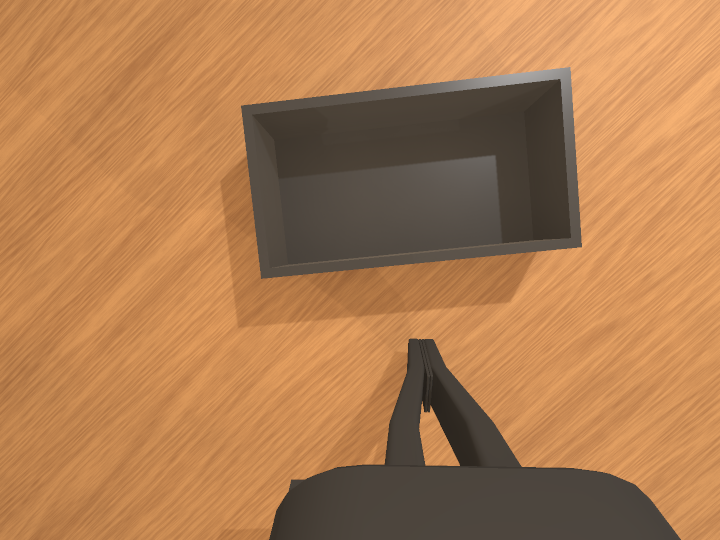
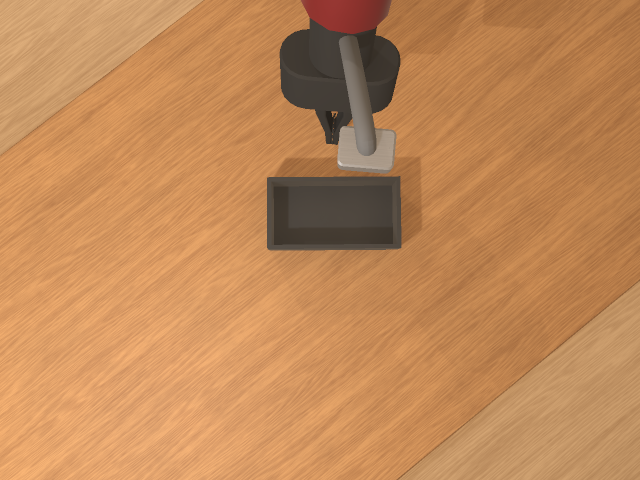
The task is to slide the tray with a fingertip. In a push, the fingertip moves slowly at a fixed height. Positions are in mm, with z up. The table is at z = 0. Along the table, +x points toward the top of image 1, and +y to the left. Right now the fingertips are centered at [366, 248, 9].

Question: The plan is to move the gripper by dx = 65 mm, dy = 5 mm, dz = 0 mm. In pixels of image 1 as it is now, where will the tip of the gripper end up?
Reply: [410, 220]

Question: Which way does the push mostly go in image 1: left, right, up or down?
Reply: up

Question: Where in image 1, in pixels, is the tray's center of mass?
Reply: [405, 186]

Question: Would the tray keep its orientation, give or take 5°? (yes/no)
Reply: yes

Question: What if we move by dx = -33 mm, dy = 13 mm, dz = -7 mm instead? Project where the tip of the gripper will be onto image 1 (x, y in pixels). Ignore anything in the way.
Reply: [392, 415]
